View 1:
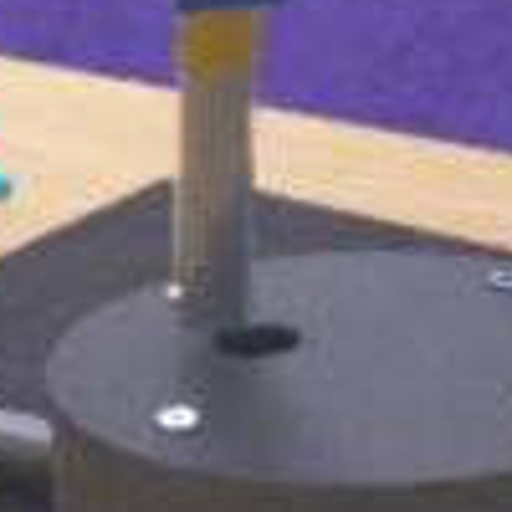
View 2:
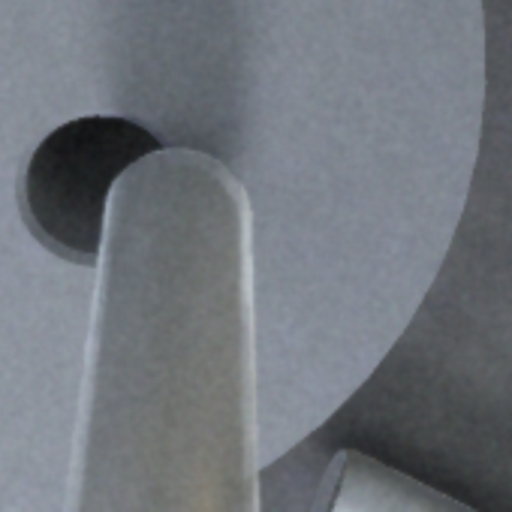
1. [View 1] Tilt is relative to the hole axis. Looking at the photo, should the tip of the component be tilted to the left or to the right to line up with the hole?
To the right.

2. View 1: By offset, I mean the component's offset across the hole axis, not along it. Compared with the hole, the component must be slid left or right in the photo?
Right

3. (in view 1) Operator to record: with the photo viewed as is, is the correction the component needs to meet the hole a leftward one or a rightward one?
Rightward

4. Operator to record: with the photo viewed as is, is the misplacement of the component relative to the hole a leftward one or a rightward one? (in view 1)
Leftward

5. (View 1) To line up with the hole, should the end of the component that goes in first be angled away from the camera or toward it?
away

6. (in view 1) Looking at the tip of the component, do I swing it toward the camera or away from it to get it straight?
Away

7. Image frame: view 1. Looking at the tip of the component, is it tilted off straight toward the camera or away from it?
Toward
